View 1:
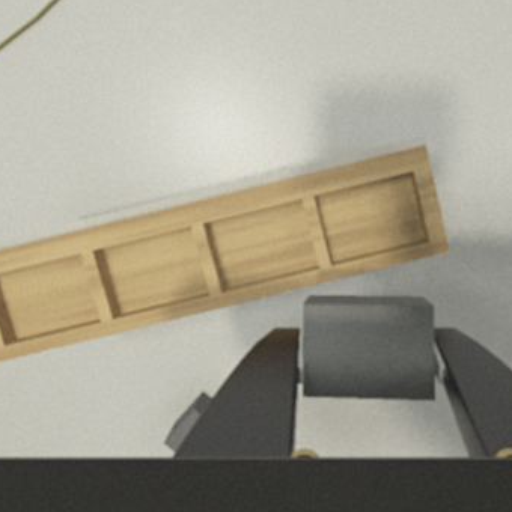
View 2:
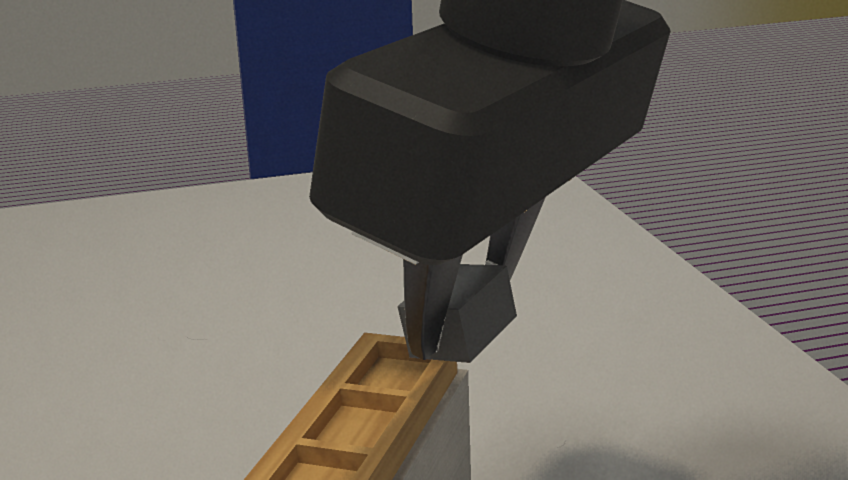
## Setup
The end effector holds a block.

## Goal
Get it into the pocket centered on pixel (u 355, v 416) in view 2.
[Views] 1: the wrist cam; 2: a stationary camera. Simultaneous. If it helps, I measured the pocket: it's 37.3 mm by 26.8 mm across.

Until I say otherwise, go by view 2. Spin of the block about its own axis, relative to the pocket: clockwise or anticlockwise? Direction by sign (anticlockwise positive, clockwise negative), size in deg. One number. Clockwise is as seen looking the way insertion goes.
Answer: -14
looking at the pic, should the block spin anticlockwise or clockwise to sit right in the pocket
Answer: anticlockwise
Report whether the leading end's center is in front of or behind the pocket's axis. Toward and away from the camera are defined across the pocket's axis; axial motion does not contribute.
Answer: Behind
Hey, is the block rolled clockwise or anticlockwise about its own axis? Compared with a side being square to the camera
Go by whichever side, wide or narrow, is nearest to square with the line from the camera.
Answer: Clockwise
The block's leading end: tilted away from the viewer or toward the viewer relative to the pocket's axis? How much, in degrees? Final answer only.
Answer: Toward, 1°
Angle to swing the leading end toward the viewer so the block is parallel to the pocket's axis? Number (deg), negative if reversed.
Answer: -1
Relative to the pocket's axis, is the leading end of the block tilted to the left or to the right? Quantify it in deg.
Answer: Right, 10°
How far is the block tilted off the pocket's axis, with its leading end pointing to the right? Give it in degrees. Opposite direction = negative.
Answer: 10
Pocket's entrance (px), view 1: [261, 246]
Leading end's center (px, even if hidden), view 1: [365, 335]
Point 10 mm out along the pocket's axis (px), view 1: [258, 251]
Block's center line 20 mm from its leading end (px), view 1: [367, 350]
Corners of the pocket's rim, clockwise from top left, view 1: [202, 223], [302, 198], [319, 269], [221, 293]
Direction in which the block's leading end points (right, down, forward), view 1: [0.07, 0.07, 1.00]
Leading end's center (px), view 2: [464, 337]
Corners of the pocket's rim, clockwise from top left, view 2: [340, 388], [406, 396], [372, 447], [301, 437]
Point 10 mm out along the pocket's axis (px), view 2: [354, 392]
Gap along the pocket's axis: 22 mm
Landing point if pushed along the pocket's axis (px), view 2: [465, 390]
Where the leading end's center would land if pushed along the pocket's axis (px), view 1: [358, 314]
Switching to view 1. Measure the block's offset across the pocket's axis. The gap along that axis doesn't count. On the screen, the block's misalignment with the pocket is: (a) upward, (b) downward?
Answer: (b) downward
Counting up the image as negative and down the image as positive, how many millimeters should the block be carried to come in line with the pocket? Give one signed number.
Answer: -26 mm
